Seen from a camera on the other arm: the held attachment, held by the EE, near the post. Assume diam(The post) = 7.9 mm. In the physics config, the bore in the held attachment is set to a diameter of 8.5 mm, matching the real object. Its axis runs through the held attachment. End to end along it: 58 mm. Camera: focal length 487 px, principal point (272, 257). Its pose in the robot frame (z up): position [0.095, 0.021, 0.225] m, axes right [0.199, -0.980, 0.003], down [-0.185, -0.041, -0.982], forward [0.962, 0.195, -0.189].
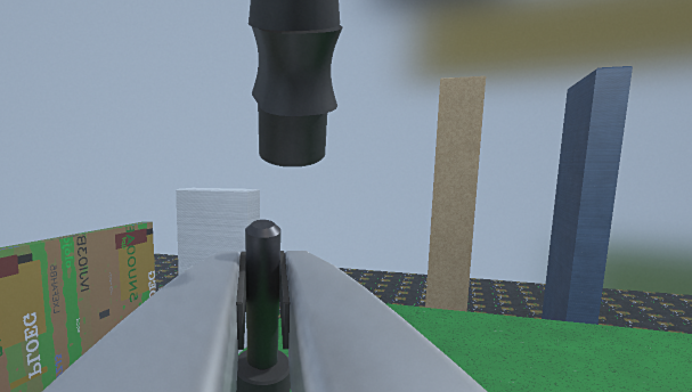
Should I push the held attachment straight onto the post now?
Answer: No. Tilt the held attachment's tail end 6° away from the camera, pivoting on its leading end. Shift the held attachment 6 mm left and 5 mm away from the camera. Then guide it straight on.

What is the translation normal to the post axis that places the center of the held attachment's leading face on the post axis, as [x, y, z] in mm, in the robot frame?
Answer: [3.6, 6.4, 1.5]

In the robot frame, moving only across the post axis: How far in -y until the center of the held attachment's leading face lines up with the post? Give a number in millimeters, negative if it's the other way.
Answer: -6
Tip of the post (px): (263, 224)
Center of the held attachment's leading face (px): (292, 154)
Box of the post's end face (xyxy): [251, 219, 274, 228]
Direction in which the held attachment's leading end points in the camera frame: [0.01, 0.83, 0.56]
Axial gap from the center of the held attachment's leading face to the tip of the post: 17 mm
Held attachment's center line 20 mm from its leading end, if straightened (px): (295, 41)
